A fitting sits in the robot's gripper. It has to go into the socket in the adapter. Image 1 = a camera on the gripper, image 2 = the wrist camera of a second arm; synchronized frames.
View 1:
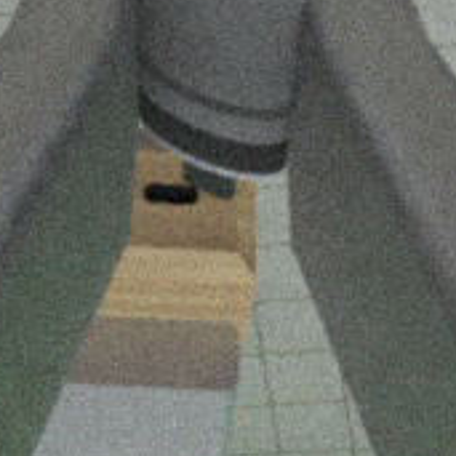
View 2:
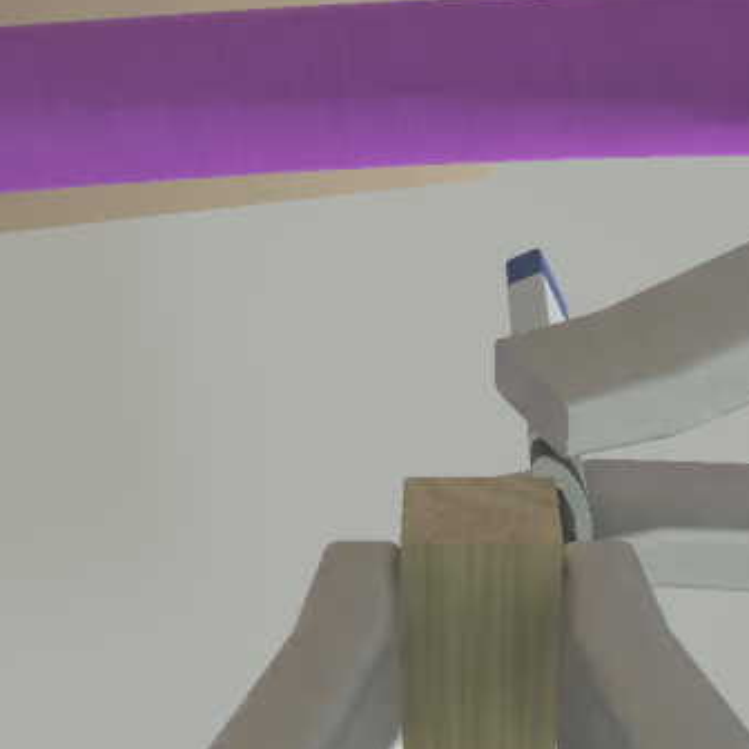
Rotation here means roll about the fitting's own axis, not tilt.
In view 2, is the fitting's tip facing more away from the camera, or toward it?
toward
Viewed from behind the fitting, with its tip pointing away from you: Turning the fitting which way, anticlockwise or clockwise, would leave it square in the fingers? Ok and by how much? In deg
anticlockwise, 24.9°
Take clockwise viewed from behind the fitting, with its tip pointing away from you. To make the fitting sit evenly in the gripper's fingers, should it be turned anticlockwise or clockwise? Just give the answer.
anticlockwise
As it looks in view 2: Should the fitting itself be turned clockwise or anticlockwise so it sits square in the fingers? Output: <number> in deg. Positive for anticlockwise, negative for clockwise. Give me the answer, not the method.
-24.9
